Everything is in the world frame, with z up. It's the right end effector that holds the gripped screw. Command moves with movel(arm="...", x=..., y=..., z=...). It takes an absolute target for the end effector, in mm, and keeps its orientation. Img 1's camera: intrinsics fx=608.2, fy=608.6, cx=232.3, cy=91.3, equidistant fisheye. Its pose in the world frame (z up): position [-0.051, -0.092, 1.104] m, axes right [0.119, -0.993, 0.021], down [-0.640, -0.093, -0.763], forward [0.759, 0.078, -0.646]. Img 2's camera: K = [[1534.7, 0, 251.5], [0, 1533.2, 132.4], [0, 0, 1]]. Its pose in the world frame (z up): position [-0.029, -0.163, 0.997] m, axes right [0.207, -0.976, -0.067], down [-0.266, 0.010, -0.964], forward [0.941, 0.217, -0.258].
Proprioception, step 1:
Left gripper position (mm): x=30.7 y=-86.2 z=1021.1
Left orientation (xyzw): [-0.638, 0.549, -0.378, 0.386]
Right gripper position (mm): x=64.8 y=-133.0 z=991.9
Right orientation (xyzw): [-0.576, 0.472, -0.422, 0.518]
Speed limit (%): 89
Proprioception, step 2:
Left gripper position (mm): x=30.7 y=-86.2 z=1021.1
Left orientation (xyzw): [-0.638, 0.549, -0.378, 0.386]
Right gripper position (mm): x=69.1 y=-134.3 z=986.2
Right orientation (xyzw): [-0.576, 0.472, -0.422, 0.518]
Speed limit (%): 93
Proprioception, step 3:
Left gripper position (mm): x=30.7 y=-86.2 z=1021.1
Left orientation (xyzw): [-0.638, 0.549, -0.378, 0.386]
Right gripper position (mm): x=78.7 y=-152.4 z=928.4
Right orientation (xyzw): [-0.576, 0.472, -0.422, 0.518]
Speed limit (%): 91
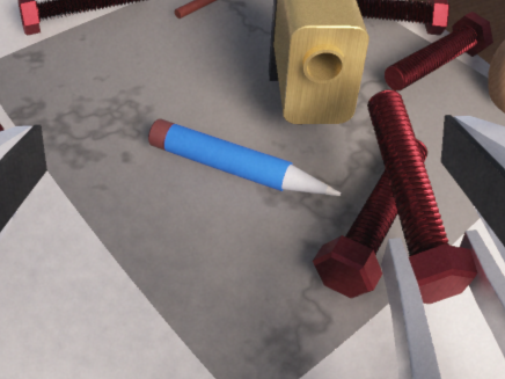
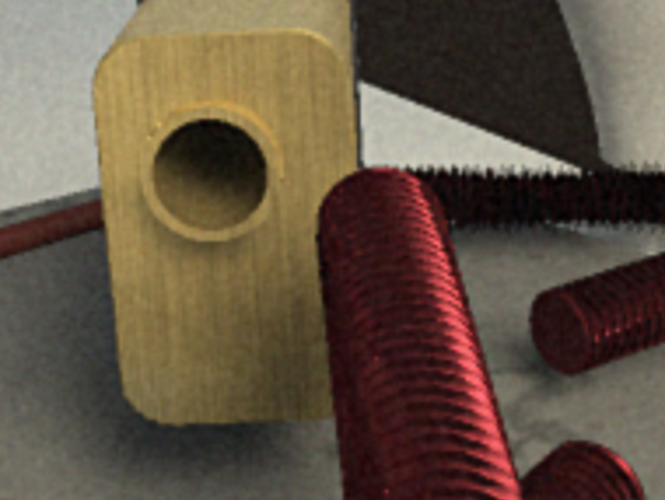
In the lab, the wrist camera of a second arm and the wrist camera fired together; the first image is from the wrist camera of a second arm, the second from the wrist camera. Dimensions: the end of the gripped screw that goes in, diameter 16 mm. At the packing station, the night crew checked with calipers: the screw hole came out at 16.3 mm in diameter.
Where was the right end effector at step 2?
x=69.1 y=-134.3 z=986.2

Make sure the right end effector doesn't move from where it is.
movel(arm="right", x=78.7, y=-152.4, z=928.4)

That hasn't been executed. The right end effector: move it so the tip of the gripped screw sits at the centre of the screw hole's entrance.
movel(arm="right", x=98.9, y=-126.3, z=928.4)
